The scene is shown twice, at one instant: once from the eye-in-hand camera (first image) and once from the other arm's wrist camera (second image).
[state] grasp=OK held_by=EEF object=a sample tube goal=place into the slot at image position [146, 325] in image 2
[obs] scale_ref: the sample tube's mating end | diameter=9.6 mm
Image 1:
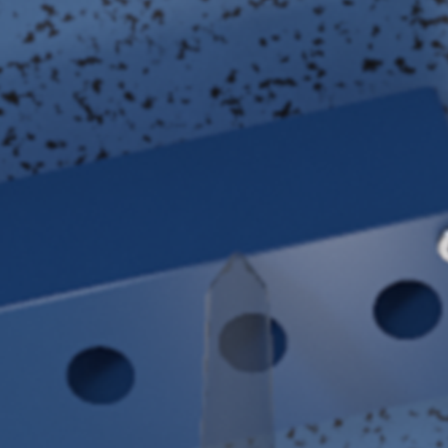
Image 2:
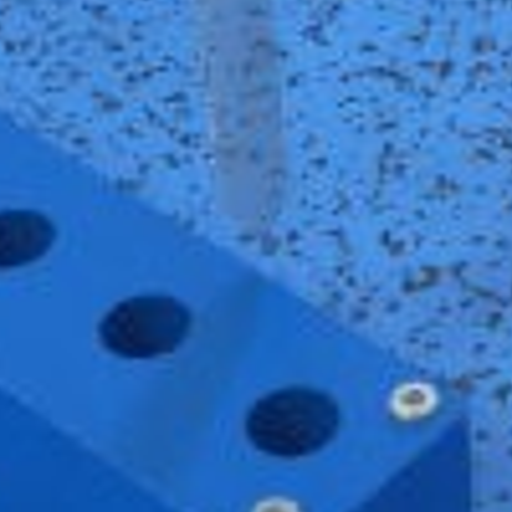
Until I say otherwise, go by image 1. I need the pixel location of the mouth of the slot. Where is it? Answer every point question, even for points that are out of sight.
(253, 343)
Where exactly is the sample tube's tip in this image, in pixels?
(237, 259)
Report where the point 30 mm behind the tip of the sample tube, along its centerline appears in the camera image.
(237, 414)
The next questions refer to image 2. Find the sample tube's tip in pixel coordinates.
(259, 237)
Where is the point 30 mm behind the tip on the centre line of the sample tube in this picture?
(240, 60)
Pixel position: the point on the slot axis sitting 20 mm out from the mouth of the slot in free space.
(126, 211)
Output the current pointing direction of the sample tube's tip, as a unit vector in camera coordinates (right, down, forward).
[-0.03, 0.79, 0.61]
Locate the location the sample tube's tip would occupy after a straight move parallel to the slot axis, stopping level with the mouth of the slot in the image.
(261, 254)
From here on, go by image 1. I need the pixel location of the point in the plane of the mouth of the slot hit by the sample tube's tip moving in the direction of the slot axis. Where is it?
(237, 245)
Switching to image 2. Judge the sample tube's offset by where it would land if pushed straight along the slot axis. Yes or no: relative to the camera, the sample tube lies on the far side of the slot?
Yes
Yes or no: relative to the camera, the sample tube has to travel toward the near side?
Yes
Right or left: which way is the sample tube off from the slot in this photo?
It's off to the right.
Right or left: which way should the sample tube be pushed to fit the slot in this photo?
It should be pushed to the left.
